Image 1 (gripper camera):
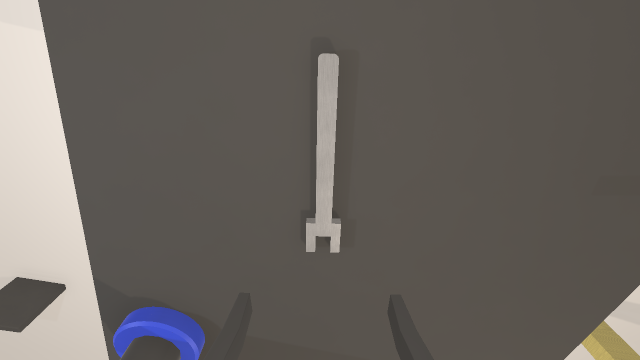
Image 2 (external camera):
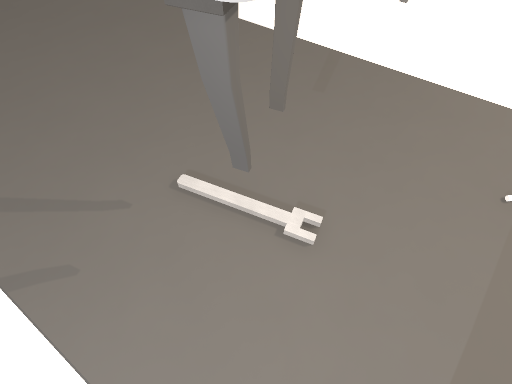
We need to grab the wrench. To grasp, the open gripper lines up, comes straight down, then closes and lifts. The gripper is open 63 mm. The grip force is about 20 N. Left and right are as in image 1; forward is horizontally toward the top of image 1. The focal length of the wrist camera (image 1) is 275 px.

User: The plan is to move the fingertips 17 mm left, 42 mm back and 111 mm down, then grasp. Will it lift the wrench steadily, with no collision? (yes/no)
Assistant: no

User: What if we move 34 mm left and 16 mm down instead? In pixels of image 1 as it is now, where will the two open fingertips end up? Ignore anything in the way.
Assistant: (191, 275) and (314, 276)

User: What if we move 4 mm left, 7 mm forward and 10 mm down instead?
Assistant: (245, 275) and (376, 277)

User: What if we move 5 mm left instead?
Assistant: (241, 302) and (378, 303)

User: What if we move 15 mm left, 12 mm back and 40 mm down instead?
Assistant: (244, 259) and (348, 261)

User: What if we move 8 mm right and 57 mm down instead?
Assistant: (284, 228) and (382, 229)

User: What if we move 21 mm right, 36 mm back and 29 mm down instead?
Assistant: (302, 304) and (405, 305)

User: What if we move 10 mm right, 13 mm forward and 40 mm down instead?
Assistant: (282, 226) and (393, 227)

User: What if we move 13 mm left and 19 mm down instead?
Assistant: (235, 271) and (356, 273)
